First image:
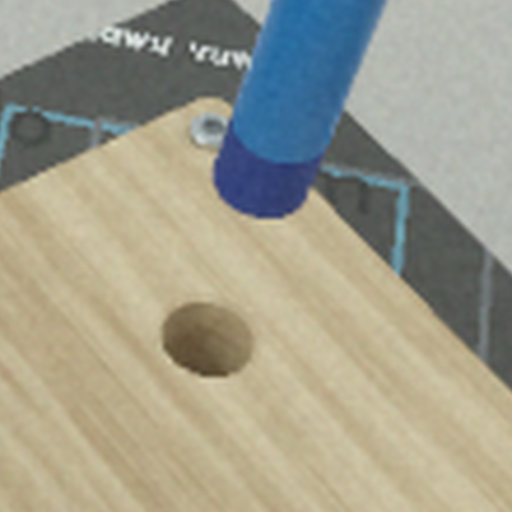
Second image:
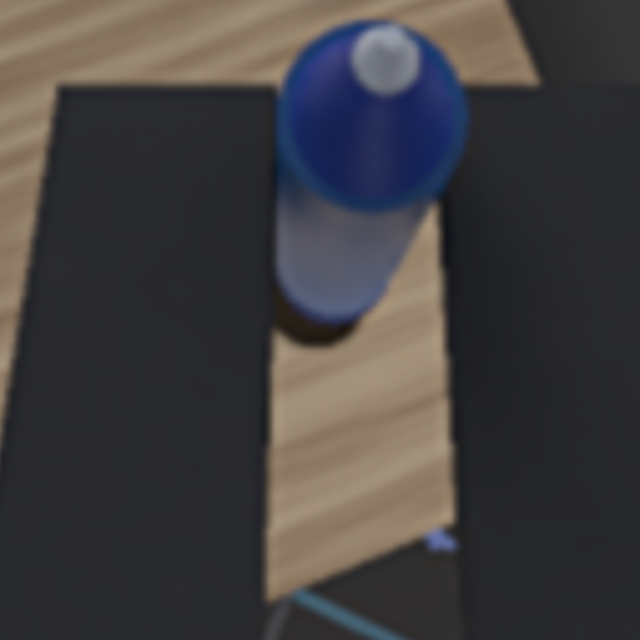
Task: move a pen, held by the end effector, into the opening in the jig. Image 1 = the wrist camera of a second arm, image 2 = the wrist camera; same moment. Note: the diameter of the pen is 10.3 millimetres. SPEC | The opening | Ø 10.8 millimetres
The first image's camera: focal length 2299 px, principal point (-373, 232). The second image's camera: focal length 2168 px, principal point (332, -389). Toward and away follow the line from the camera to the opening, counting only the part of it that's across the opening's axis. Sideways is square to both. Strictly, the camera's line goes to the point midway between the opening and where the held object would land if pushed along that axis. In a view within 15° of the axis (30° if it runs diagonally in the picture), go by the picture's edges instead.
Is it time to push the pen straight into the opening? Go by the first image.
Yes. It's lined up and straight, so guide it straight in.
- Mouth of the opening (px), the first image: (208, 335)
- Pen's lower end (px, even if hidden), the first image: (257, 186)
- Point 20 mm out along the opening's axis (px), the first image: (243, 228)
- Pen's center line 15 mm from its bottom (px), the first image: (291, 97)
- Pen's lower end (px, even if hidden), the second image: (333, 264)
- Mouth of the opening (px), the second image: (316, 292)
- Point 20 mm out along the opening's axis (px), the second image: (328, 272)
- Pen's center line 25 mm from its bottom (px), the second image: (341, 234)
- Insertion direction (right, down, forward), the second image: [-0.06, 0.38, 0.92]
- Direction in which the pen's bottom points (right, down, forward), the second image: [-0.02, 0.37, 0.93]
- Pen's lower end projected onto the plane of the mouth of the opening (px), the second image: (316, 292)
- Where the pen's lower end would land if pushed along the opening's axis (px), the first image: (208, 335)
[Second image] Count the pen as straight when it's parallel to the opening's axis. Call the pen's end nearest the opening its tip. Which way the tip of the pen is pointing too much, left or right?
It points too much to the right.
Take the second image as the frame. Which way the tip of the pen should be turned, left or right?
It should be turned to the left.
